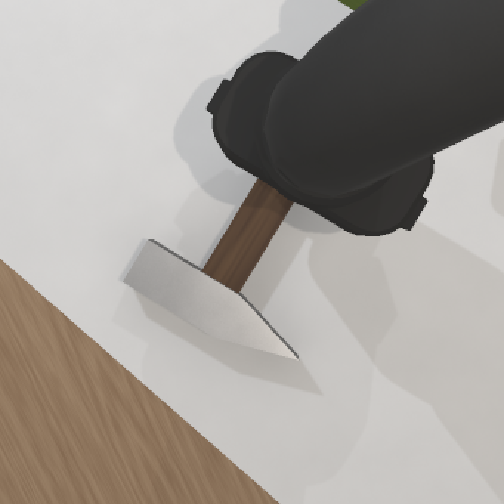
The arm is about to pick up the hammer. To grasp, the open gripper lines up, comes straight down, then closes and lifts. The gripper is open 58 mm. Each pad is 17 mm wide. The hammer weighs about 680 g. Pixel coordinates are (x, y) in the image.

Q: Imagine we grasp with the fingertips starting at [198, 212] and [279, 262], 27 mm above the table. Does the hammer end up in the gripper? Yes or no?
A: No
